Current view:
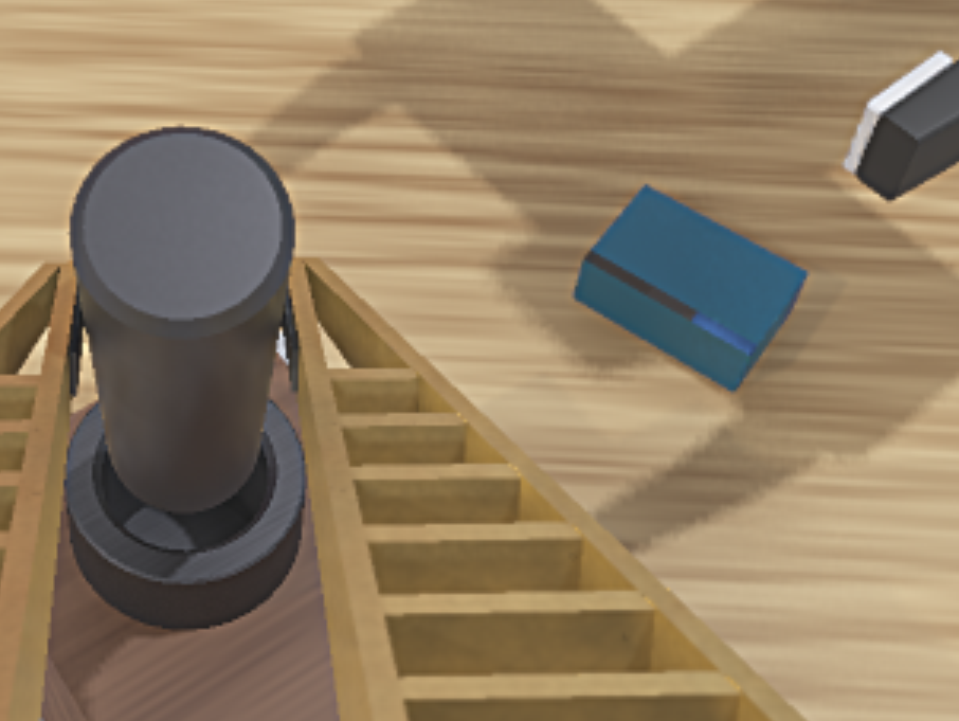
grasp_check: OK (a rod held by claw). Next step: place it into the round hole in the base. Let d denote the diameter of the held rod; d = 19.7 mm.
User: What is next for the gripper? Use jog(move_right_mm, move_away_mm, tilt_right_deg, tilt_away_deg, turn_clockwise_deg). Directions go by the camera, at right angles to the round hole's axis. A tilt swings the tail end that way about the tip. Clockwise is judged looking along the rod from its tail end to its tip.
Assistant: jog(0.1, 3.7, 0, 18, 0)
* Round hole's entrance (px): (184, 468)
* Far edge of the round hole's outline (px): (183, 397)
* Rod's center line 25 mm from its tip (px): (183, 384)
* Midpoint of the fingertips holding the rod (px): (182, 279)
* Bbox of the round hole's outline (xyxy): [101, 397, 268, 545]
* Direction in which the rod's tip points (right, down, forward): [0.00, 0.44, 0.90]
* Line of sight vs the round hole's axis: 30 degrees
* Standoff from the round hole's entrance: 14 mm
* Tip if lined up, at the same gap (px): (183, 412)
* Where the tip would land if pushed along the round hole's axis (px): (184, 493)
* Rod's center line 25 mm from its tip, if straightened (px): (181, 323)
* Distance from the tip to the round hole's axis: 4 mm
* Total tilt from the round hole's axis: 18 degrees
